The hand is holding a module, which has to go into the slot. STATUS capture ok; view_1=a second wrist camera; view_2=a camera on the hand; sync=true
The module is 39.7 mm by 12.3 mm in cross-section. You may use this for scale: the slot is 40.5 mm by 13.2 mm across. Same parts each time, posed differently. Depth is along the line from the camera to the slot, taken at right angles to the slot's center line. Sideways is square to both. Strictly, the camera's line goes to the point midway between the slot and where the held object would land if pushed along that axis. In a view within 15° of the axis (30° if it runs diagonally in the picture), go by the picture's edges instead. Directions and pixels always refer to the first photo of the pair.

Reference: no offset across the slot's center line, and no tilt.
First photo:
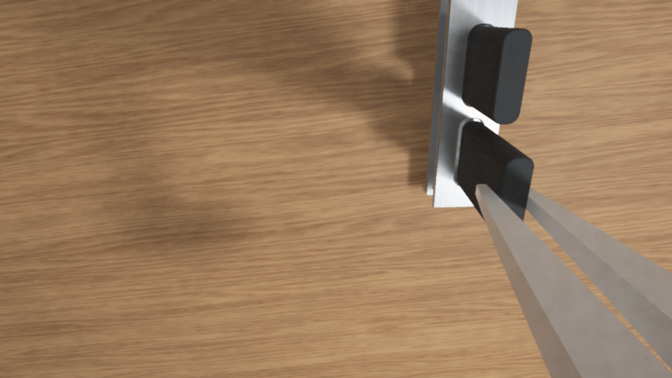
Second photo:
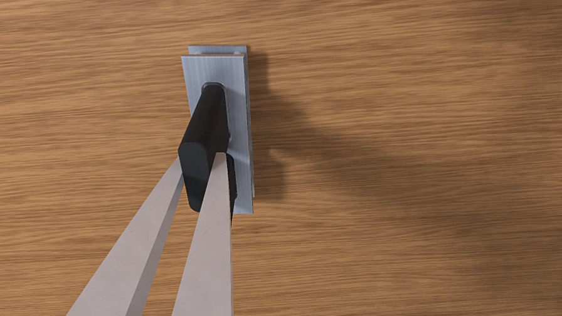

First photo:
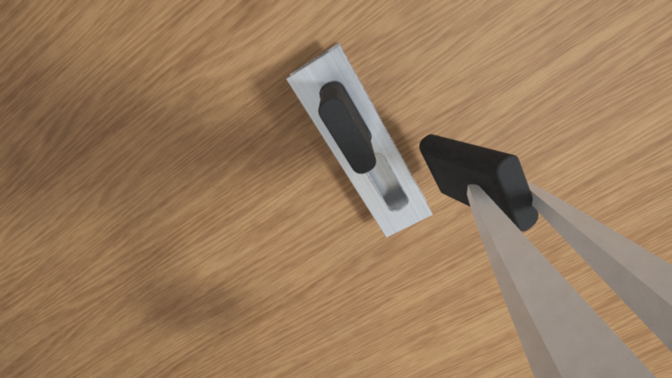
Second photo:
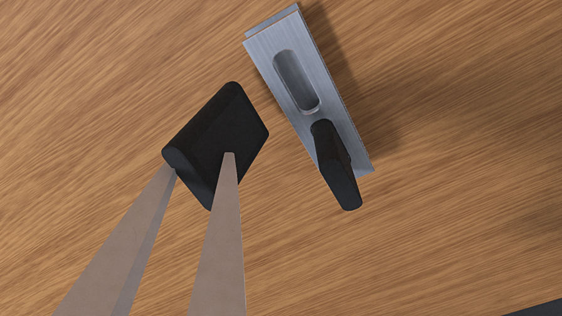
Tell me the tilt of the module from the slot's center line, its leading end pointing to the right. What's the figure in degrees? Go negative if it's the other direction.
-22
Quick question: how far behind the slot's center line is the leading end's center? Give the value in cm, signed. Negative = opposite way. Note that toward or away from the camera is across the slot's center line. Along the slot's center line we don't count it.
-0.01
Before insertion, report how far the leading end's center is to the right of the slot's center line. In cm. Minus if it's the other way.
3.18
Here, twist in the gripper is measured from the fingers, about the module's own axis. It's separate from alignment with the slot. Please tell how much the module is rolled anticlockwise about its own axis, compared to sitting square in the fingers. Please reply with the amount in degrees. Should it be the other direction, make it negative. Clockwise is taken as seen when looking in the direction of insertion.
30
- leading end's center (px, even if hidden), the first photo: (438, 164)
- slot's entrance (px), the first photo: (385, 183)

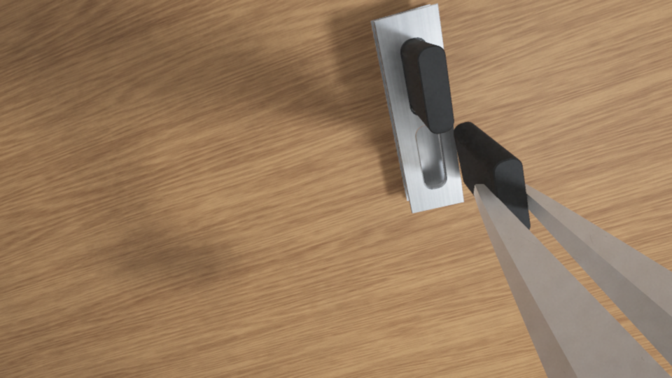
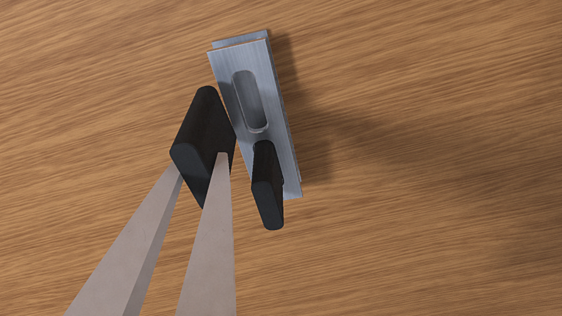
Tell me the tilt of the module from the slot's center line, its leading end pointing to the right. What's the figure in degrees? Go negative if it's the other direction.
0
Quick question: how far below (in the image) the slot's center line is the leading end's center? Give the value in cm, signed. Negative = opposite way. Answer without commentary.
-0.50
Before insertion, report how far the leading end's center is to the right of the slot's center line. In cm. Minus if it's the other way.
1.89
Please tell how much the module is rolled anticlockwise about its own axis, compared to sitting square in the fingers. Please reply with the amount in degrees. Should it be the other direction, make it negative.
16
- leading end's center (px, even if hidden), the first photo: (468, 154)
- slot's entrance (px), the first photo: (431, 157)

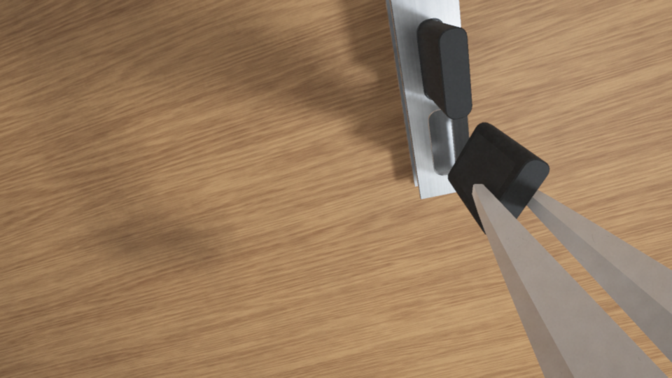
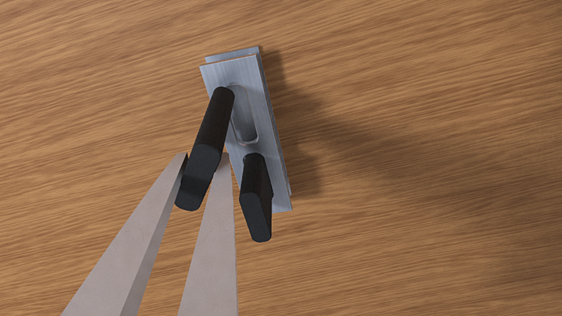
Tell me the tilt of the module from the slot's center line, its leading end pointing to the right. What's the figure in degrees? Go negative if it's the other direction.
0
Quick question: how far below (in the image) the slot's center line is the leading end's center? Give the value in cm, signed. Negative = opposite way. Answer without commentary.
0.36
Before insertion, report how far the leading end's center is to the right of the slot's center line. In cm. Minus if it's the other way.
1.41
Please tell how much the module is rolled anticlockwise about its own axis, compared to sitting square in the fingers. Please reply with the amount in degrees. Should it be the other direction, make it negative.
-25
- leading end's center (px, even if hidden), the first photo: (470, 154)
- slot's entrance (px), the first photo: (443, 143)

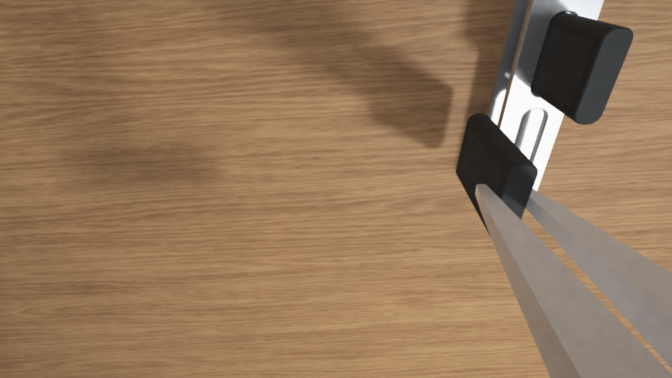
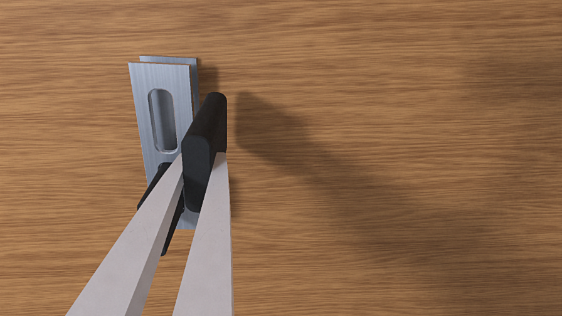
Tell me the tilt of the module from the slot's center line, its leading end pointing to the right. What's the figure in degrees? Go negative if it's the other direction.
0
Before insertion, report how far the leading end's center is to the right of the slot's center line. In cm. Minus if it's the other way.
-2.30
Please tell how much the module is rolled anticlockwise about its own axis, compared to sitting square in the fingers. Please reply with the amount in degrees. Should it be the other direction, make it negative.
-4
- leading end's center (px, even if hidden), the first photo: (471, 146)
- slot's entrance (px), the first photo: (526, 143)
